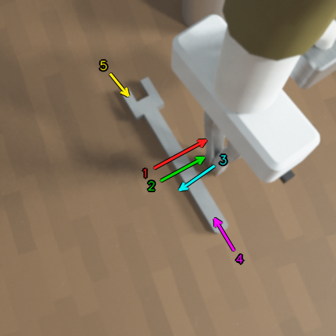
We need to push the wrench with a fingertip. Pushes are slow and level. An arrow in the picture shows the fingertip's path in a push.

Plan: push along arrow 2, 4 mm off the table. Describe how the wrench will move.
It slides, and turns counterclockwise by about 25° (seen from above).
